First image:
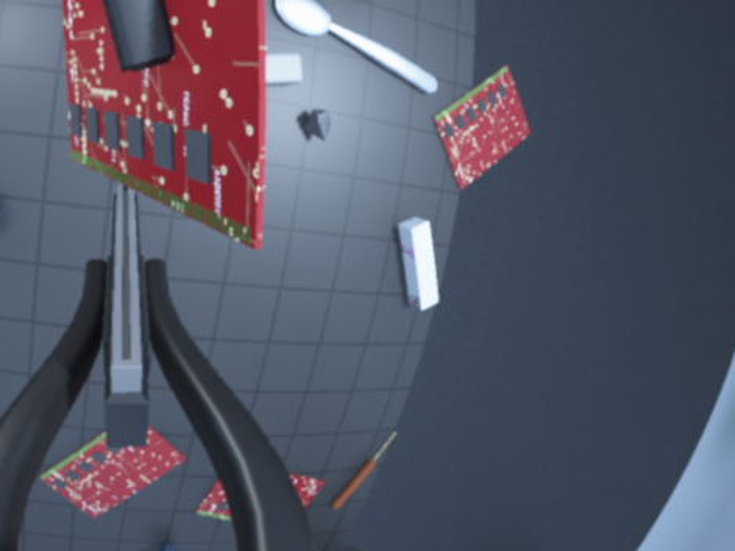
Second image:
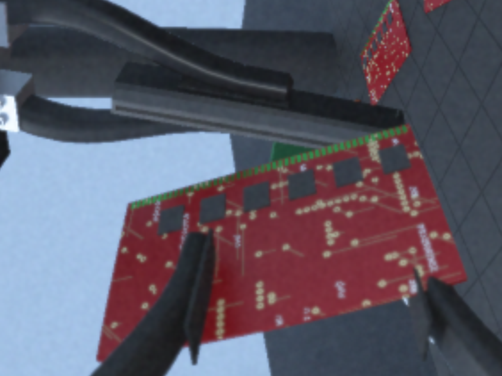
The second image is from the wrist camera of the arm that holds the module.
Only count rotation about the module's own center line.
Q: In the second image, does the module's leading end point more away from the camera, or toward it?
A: Away

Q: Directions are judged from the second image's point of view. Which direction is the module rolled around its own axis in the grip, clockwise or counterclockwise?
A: Counterclockwise
